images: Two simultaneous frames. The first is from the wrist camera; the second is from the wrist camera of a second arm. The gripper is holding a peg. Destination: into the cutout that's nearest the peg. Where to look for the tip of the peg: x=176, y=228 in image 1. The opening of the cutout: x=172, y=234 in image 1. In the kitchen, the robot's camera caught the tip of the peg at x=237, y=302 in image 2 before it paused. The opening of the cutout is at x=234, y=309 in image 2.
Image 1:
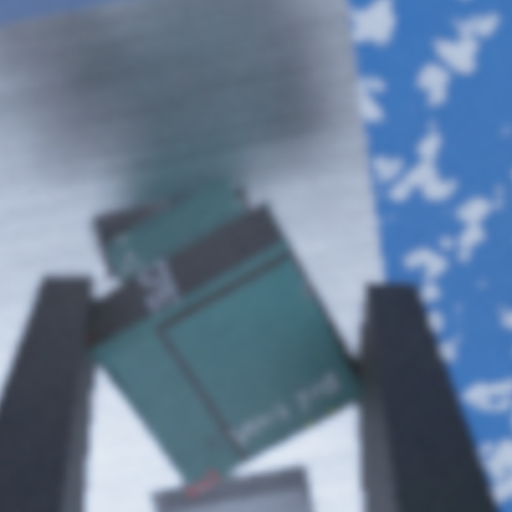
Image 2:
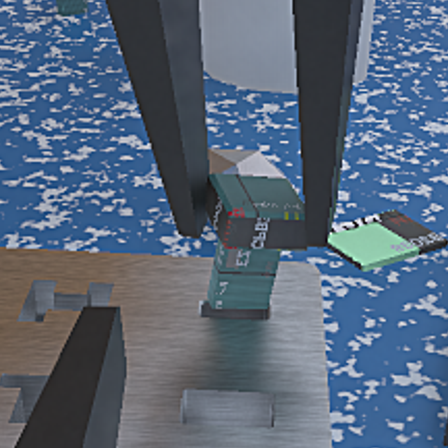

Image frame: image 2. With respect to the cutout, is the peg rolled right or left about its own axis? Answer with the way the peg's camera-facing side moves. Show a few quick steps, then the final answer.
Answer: Across its tip, its midline runs from x=209, y=301 to x=265, y=303
Matched to the cutout, that would run from x=208, y=297 to x=266, y=307
So it's rolled about 17° right
Answer: right
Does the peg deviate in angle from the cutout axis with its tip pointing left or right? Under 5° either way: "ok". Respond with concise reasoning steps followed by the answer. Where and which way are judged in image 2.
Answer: Tip at x=237, y=302
20 mm back along its center line: x=253, y=227
If it were straight, that would be at x=240, y=225
The difference has a component of 13.5 px right
At about 4.42 px/mm, that's 13.5 / 4.42 = 3.1 mm
Its tail end leans asin(3.1 / 20) = 9° that way, so its tip points left
Answer: left
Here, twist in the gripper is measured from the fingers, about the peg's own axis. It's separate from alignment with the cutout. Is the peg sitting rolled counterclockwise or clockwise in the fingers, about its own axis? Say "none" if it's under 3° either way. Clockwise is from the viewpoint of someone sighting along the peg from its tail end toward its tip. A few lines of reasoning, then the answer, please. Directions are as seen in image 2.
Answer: Across its tip, its midline runs from x=209, y=301 to x=265, y=303
Square in the fingers, that would run from x=209, y=294 to x=265, y=310
So it's rolled about 29° counterclockwise
Answer: counterclockwise
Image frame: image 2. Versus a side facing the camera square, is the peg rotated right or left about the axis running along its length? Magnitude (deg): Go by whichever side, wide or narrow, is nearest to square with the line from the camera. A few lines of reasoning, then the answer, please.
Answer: Across its tip, its midline runs from x=209, y=301 to x=265, y=303
Square to the camera, that would run from x=208, y=296 to x=266, y=309
So it's rolled about 21° right
Answer: 21° right
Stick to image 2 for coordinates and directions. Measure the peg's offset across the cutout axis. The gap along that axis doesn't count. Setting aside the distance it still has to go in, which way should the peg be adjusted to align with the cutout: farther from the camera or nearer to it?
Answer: Nearer
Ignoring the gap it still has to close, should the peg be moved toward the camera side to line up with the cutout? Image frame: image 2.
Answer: Yes
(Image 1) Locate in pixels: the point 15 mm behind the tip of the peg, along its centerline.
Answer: x=207, y=302
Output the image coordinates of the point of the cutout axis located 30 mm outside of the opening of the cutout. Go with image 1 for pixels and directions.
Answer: x=187, y=404
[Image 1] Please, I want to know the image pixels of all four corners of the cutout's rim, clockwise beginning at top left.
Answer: x=90, y=219, x=242, y=189, x=253, y=249, x=105, y=277
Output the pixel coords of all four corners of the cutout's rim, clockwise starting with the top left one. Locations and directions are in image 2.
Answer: x=201, y=300, x=268, y=303, x=267, y=319, x=199, y=316
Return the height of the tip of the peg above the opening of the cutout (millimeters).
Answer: 1.3
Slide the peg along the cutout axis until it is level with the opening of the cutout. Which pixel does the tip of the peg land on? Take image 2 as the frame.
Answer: x=237, y=307
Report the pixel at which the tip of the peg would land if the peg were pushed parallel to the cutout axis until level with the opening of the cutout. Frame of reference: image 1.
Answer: x=176, y=222
